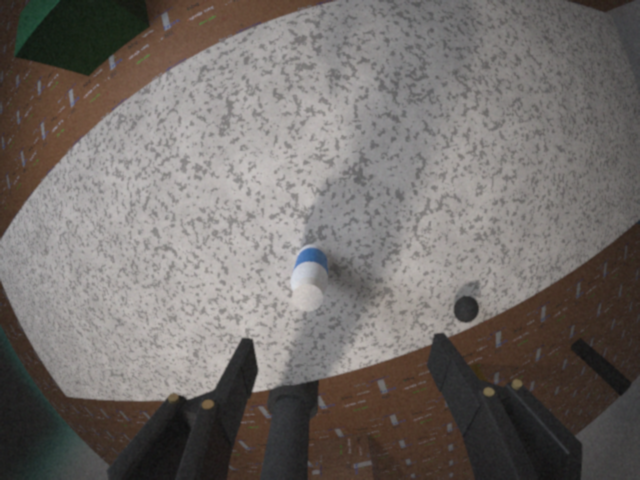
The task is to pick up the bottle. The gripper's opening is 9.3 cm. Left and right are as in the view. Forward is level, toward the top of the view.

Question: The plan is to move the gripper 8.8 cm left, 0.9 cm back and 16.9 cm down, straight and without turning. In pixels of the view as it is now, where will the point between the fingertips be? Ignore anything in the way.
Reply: [255, 261]

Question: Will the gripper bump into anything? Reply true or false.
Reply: true
